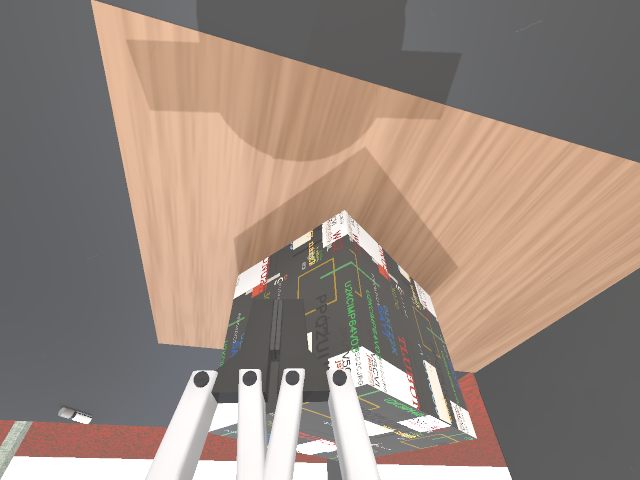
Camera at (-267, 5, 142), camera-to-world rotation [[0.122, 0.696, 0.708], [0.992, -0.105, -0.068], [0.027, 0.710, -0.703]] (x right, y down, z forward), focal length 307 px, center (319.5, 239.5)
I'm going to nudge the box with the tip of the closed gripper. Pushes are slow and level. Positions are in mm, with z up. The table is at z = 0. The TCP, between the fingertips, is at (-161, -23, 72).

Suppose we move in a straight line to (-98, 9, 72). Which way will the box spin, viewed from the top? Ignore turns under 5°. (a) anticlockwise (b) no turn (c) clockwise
c
